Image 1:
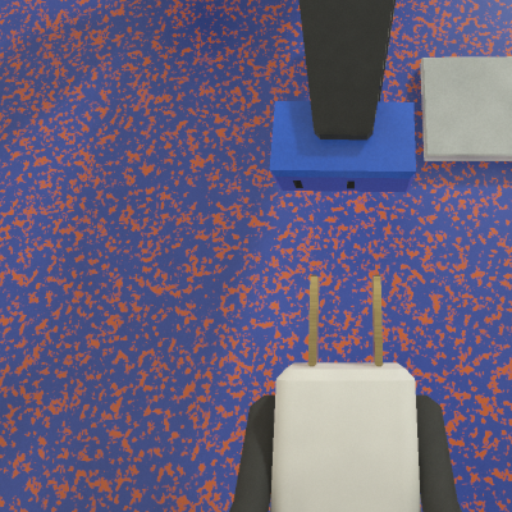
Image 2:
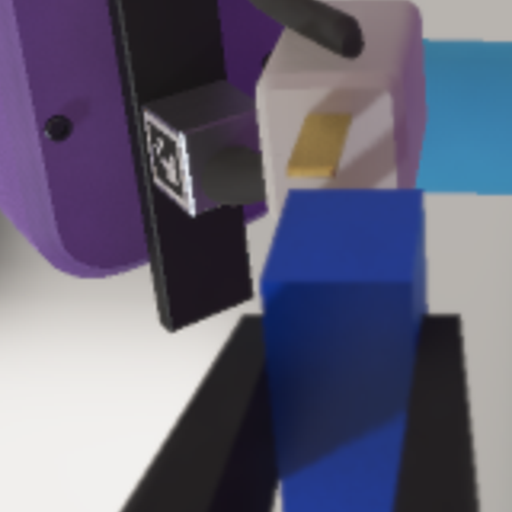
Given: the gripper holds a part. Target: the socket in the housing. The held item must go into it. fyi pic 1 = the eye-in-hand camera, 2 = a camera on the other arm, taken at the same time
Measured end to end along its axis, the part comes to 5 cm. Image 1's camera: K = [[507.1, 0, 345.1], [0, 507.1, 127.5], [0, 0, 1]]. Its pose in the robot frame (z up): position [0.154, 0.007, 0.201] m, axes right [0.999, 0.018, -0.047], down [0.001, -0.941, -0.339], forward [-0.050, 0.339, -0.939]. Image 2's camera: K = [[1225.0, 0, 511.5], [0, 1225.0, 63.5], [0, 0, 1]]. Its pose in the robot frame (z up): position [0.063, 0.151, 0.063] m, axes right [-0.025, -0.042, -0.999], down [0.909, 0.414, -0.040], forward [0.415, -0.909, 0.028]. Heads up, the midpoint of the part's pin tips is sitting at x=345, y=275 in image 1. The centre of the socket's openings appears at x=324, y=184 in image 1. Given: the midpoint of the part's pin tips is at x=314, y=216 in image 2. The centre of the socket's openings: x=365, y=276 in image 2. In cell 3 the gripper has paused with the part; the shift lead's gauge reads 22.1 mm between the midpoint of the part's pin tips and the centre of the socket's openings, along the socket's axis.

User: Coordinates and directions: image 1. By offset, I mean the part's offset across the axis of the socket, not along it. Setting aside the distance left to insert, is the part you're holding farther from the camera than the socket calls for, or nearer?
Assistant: Nearer

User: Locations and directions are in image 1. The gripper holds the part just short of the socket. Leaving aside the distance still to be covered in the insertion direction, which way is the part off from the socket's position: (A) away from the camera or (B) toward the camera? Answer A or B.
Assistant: B

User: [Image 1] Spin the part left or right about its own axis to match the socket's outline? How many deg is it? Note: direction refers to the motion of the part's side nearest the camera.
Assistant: Left, 1 deg

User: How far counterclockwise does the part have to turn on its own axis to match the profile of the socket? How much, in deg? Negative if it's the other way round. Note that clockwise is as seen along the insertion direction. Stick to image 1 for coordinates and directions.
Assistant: 1

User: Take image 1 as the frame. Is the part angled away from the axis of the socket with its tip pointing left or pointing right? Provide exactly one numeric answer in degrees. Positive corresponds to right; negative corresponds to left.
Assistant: -1

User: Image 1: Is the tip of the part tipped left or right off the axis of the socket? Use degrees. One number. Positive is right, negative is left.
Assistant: -1
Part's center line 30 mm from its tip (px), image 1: x=345, y=443
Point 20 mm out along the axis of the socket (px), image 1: x=321, y=270
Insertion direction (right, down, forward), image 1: [0.02, -0.93, 0.38]
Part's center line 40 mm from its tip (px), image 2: x=354, y=89
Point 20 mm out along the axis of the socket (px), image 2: x=382, y=186
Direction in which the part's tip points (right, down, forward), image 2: [-0.01, 0.40, -0.92]
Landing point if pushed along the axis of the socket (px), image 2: x=286, y=317
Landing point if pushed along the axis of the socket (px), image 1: x=347, y=173

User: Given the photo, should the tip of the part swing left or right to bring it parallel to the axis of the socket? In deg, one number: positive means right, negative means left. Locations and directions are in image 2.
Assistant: 1

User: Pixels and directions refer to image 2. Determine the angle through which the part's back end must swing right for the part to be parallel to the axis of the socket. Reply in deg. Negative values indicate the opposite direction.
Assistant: -1
